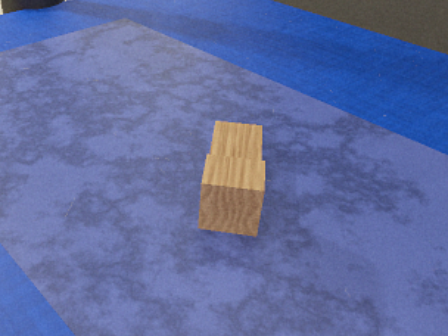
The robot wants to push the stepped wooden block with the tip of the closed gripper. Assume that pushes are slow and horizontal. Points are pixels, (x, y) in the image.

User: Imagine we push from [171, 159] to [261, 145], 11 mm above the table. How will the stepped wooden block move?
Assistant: It slides, and turns clockwise by about 35° (seen from above).
